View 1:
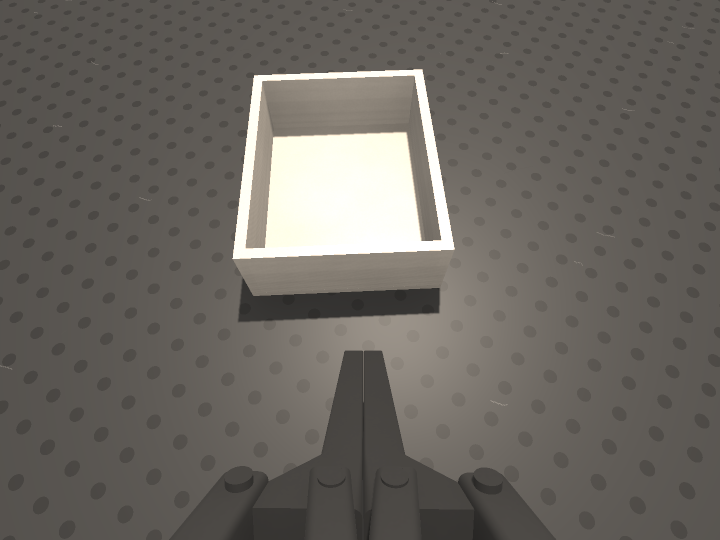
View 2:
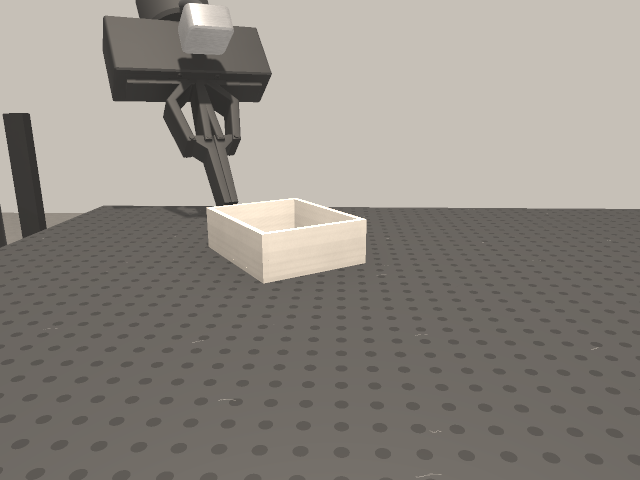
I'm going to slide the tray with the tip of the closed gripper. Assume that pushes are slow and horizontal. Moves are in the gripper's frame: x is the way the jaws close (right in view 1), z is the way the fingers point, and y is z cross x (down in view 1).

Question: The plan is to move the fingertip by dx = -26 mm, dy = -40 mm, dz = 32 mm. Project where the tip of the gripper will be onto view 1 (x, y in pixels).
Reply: (296, 248)

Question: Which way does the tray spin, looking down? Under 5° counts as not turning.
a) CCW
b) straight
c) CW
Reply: c

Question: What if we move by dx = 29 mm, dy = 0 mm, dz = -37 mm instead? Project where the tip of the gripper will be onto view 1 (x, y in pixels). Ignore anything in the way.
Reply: (487, 456)

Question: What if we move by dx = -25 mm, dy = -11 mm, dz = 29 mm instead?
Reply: (299, 323)
